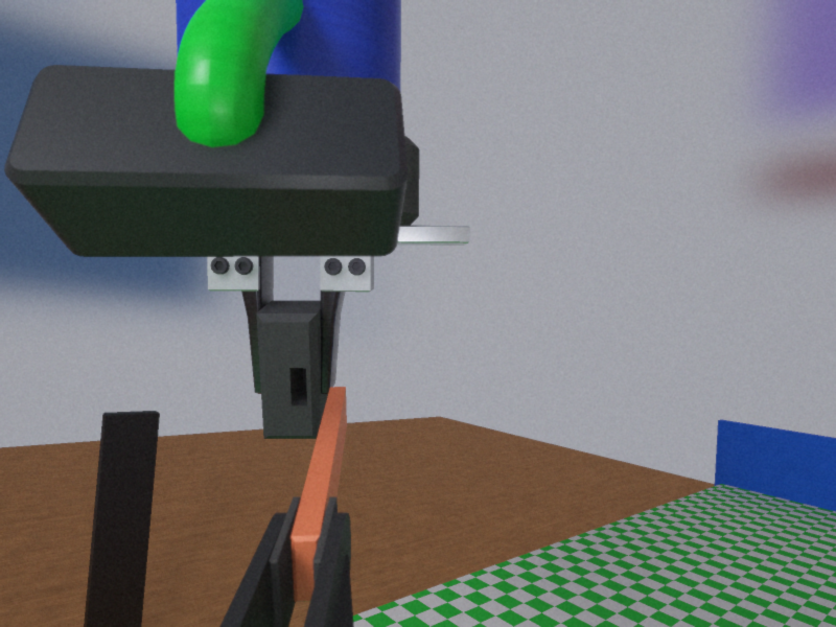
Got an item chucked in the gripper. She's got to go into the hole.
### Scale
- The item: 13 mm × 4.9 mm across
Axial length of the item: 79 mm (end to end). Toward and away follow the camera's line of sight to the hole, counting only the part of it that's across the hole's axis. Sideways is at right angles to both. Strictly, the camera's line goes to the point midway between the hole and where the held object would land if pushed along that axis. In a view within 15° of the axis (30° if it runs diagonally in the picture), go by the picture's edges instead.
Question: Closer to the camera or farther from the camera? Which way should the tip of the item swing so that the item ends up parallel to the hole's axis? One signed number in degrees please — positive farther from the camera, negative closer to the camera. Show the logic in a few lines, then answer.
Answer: Tip at (338, 405)
50 mm back along its center line: (323, 485)
If it were straight, that would be at (313, 491)
The difference has a component of 9.3 px closer to the camera
At about 3.95 px/mm, that's 9.3 / 3.95 = 2.4 mm
Its tail end leans asin(2.4 / 50) = 3° that way, so its tip points farther from the camera
Answer: -3
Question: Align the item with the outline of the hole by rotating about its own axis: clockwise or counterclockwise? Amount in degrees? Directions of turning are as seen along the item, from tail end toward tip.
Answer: 1 degree clockwise
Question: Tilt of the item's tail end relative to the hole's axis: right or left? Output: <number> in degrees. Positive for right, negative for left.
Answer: +2
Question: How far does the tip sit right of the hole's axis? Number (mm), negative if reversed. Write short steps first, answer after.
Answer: Tip at (338, 405), hole at (298, 387)
Gap along the axis ≈ 10.8 mm
Pushed straight in, it lands at (342, 392)
Its miss has a component of 42.8 px right
Scale that way ≈ 2.96 px/mm
Offset = 42.8 / 2.96 = 14.5 mm
Answer: +14.5
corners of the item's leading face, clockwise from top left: (332, 388), (343, 387), (344, 422), (333, 422)
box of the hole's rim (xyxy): [289, 368, 307, 405]
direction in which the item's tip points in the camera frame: [-0.06, -0.20, 0.98]
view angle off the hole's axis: 24 degrees
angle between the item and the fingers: 4 degrees
